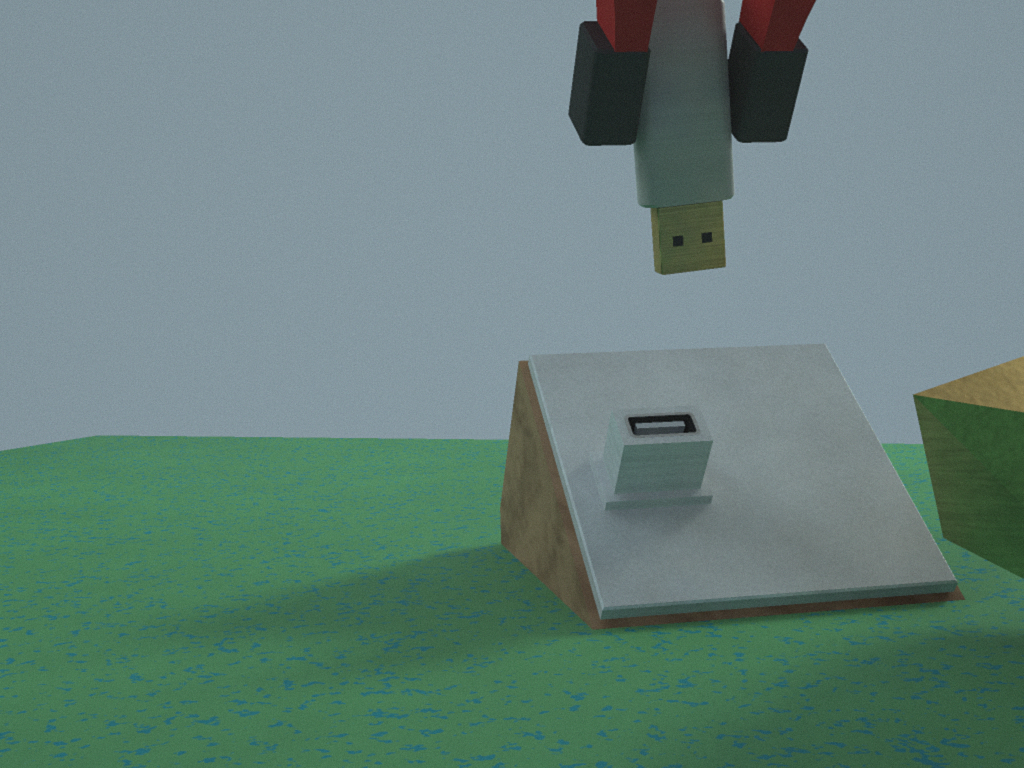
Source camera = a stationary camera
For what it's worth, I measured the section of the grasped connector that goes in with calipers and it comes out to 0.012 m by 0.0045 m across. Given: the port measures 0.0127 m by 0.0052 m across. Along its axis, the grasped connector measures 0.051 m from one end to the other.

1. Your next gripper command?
Tilt the grasped connector's back end 16° to the right and 24° nearer to the camera, pivoting on its tip. Shift the grasped connector 1.2 mm to the right and 4.1 mm nearer to the camera. Then slide it straight in.
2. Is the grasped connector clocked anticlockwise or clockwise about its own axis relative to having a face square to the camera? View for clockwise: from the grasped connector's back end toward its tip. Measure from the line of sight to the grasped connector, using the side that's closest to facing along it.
Anticlockwise
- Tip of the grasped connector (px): (690,269)
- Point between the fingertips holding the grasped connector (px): (677,128)
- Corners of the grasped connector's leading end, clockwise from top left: (654,272), (717,264), (726,267), (661,275)
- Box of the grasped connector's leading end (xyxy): [654, 264, 726, 275]
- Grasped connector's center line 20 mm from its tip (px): (683,156)
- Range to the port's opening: 25.2 cm
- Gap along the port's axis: 33.4 mm
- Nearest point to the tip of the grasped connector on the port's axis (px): (694,284)
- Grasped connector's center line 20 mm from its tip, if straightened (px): (712,172)
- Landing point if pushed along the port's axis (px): (658,409)
